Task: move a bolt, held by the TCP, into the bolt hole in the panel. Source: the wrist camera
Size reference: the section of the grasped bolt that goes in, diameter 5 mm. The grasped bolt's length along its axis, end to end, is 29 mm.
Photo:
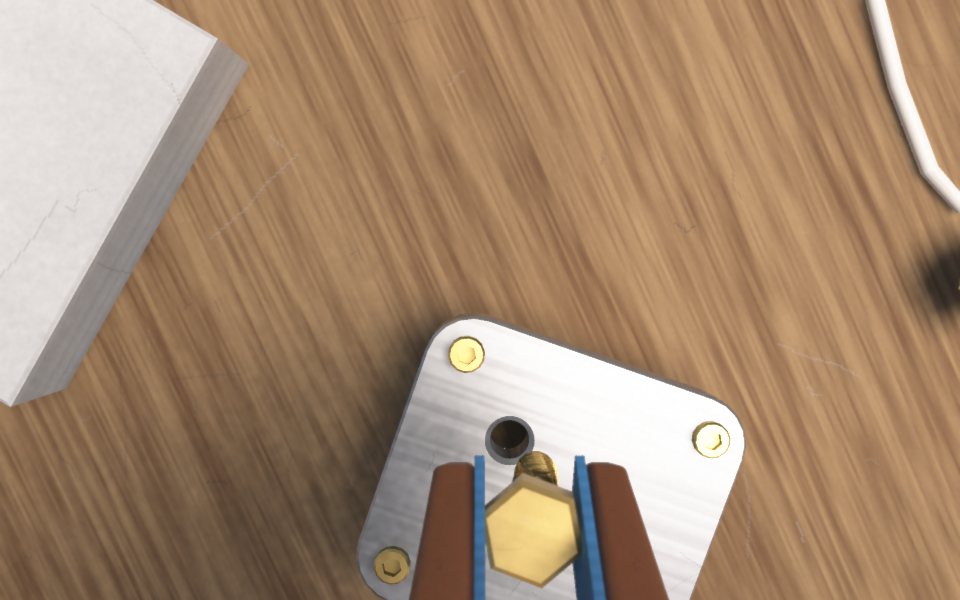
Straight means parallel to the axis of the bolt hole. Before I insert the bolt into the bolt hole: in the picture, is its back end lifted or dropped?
Lifted
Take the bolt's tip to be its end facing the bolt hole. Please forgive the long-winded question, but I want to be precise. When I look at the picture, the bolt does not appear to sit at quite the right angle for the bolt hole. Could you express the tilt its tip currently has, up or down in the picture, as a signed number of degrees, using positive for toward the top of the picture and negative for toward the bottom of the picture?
-5°
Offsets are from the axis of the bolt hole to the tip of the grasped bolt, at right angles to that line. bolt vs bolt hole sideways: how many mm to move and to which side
2.4 mm, left
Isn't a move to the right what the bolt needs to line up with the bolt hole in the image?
No
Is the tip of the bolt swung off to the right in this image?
Yes.
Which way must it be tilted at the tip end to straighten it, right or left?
left
